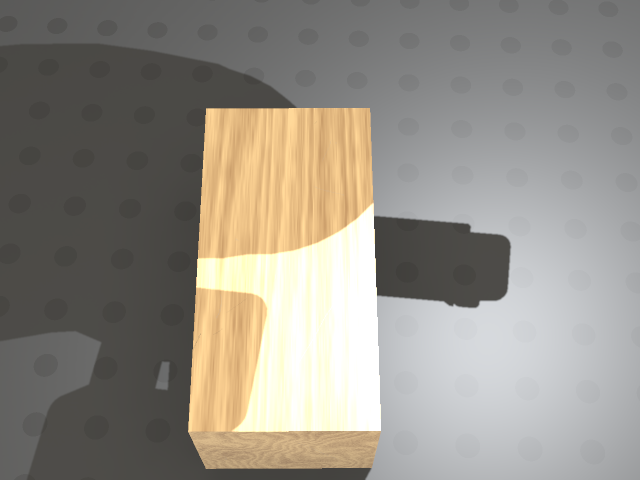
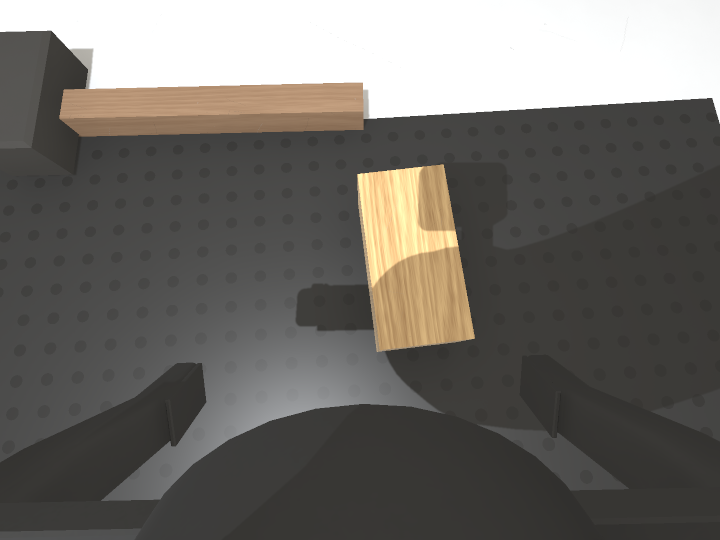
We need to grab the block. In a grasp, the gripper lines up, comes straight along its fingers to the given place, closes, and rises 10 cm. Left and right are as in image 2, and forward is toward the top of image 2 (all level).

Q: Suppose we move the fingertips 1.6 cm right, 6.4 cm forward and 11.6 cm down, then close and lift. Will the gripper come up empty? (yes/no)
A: no

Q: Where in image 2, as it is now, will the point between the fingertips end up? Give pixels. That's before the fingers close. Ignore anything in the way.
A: (389, 260)
